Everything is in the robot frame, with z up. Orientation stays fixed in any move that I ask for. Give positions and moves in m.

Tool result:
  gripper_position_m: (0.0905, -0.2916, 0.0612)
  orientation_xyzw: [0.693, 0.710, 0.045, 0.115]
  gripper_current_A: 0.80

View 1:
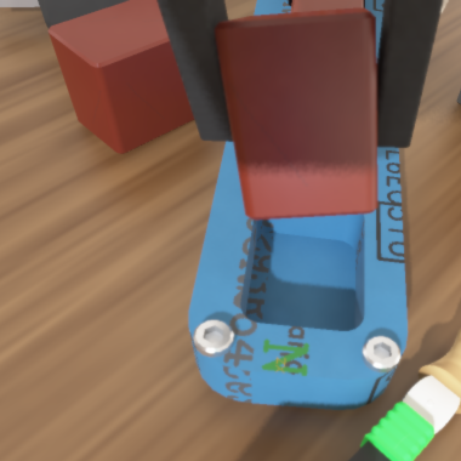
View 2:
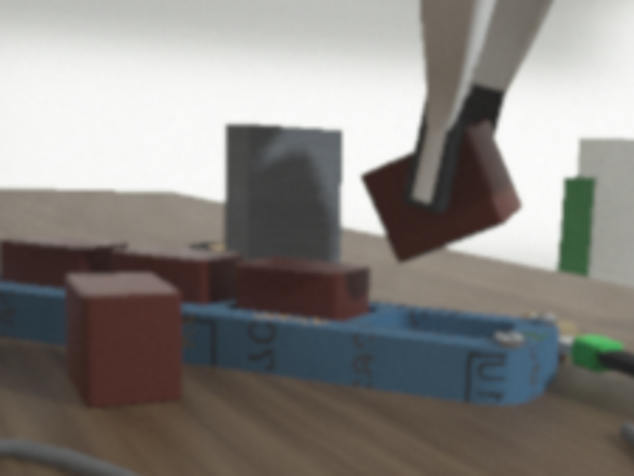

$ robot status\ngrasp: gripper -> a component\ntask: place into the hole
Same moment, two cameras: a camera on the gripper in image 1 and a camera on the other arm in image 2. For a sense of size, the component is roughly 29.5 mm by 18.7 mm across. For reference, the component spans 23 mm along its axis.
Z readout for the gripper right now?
0.0612
